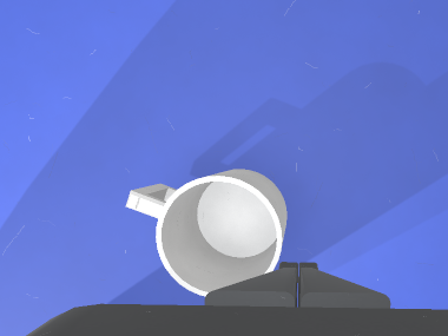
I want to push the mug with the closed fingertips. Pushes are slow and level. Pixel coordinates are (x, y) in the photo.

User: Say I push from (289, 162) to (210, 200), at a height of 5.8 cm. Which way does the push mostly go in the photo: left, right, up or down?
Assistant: left

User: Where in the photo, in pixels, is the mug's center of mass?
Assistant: (226, 220)

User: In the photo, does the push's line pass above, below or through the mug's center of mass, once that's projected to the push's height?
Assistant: Above it

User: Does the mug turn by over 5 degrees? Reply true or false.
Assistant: true
